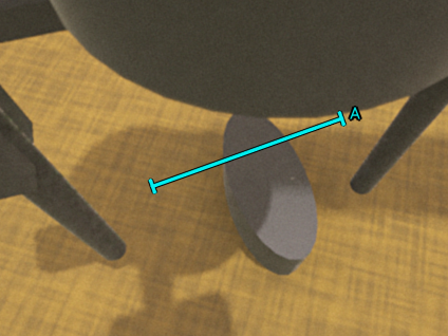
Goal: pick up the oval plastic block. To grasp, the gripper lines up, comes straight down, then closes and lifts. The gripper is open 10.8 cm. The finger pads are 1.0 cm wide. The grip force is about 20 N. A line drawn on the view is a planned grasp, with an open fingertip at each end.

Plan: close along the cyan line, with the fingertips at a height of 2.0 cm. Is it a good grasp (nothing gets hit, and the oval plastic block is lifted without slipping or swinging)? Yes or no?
Yes
